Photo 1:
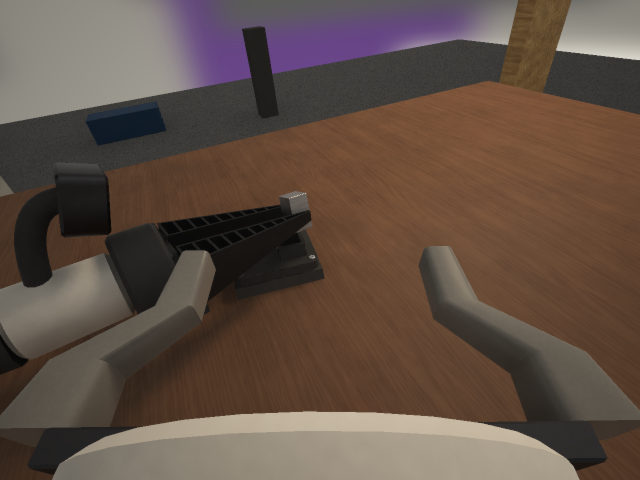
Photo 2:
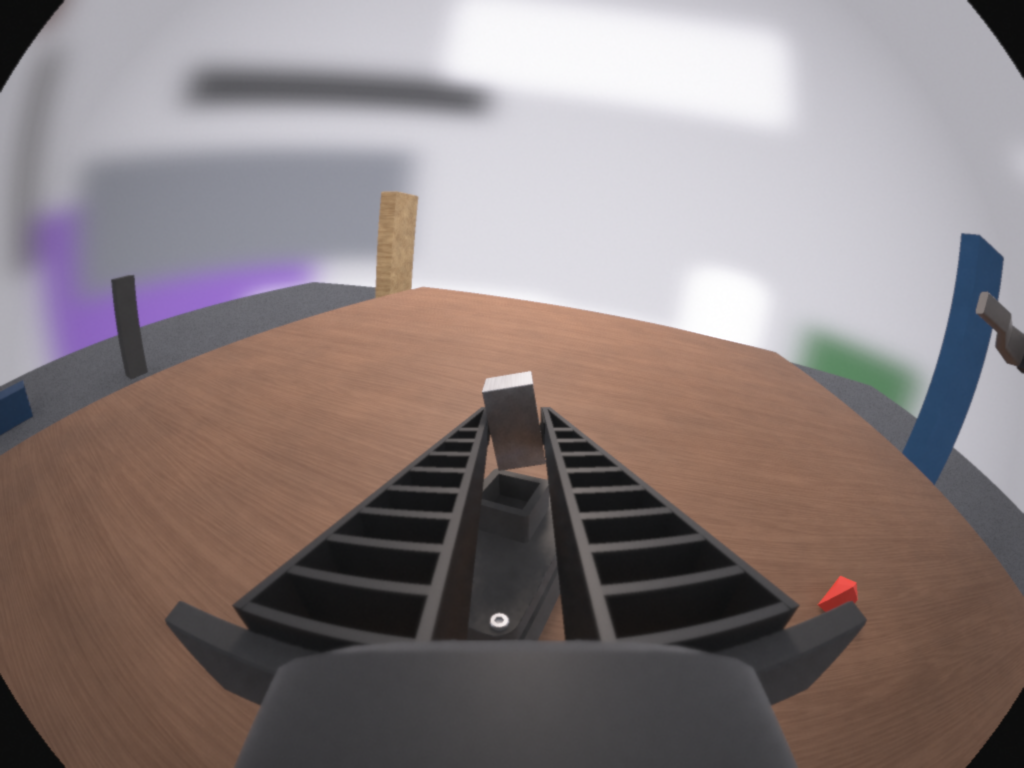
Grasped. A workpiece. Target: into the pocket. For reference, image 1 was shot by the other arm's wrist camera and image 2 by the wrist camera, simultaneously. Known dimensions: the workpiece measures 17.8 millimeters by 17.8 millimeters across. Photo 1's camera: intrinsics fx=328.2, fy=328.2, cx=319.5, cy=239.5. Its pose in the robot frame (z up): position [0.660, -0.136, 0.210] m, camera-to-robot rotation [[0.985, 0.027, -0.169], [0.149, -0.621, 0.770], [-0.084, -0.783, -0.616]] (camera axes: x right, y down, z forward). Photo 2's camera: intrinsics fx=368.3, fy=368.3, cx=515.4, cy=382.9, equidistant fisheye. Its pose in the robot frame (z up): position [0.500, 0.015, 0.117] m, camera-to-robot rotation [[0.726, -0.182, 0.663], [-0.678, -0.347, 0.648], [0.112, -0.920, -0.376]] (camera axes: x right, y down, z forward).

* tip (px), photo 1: (299, 228)
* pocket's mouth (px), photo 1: (289, 239)
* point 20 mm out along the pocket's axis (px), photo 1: (285, 220)
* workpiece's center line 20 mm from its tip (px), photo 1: (294, 207)
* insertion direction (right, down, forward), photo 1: [0.12, 0.85, 0.51]
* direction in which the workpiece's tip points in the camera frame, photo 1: [0.16, 0.92, 0.36]
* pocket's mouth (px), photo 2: (509, 490)
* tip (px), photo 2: (521, 457)
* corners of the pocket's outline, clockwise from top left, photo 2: (498, 473), (540, 483), (522, 509), (477, 497)
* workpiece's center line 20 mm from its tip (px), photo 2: (513, 409)
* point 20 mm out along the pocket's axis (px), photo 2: (508, 445)
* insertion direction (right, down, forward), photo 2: [0.01, 0.94, 0.33]
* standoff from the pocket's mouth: 9.7 mm
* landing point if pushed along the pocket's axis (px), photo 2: (521, 477)
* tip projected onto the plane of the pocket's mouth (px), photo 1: (300, 237)
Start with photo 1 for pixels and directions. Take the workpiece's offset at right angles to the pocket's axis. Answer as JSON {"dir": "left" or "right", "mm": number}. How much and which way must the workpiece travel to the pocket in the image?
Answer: {"dir": "left", "mm": 10.2}
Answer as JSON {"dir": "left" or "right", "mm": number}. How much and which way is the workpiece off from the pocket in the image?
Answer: {"dir": "right", "mm": 10.2}
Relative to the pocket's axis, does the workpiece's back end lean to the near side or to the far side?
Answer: far side
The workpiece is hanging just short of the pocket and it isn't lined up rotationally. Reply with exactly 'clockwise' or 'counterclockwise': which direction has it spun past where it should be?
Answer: counterclockwise
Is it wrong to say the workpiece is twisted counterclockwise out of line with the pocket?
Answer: No
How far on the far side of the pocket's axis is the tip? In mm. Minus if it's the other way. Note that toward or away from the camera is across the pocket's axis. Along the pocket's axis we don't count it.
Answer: 0.0
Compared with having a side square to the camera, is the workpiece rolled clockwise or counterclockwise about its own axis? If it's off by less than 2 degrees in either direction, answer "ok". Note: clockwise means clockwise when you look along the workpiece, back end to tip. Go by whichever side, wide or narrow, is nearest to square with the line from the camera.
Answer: counterclockwise
